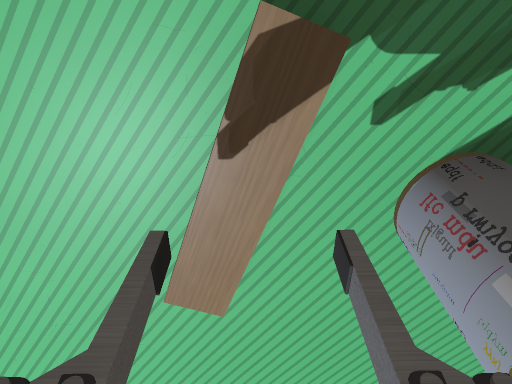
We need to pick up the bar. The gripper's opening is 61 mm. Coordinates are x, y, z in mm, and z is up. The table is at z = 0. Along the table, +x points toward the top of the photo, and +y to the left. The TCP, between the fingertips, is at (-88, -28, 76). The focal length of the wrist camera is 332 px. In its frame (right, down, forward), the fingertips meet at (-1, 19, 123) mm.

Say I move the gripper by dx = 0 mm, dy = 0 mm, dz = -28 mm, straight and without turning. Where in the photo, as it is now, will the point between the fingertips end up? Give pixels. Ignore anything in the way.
(252, 204)

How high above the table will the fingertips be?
48 mm

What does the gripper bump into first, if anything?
Nothing

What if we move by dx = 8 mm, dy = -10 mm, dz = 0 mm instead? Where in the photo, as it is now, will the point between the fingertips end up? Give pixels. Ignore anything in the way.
(281, 225)

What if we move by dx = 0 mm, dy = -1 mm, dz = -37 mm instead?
(253, 194)

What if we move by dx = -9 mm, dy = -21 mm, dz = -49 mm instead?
(293, 199)

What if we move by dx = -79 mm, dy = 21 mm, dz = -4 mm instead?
(210, 366)
